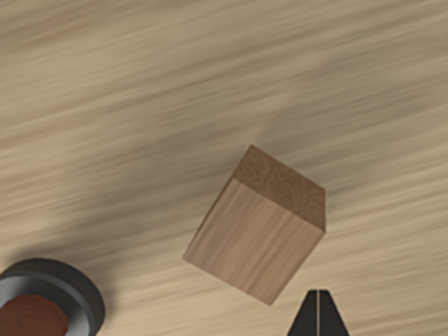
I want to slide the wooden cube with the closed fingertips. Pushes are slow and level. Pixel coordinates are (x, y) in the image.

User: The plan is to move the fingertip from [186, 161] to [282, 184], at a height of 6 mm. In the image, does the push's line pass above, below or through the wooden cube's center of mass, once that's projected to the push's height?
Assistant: Above it

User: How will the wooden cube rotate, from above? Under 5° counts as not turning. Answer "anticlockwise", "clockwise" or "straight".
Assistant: clockwise
